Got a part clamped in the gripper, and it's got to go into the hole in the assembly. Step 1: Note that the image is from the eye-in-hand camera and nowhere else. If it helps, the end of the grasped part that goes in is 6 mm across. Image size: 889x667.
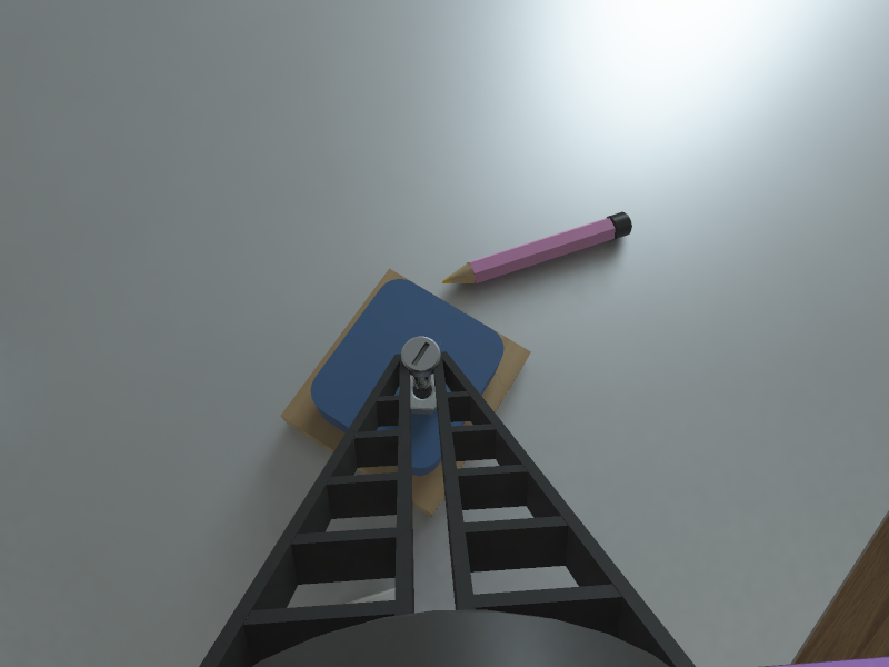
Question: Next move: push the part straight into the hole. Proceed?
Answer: Yes. It's lined up and straight, so push it straight in.
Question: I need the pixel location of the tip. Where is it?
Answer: [422, 381]
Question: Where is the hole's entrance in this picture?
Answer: [422, 389]
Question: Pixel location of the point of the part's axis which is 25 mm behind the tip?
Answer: [420, 354]
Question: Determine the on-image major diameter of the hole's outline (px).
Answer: 20 px
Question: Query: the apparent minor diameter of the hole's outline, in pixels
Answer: 19 px
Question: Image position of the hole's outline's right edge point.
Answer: [432, 389]
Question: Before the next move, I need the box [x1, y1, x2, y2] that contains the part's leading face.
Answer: [413, 372, 431, 389]
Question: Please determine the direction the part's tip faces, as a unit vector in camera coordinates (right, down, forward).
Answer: [-0.02, 0.37, 0.93]
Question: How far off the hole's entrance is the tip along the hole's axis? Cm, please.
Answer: 0.8 cm
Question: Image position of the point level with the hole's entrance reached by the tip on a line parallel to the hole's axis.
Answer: [421, 388]
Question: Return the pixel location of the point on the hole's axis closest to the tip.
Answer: [422, 382]
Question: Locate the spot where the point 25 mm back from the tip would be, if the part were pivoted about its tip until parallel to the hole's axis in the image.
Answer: [423, 356]
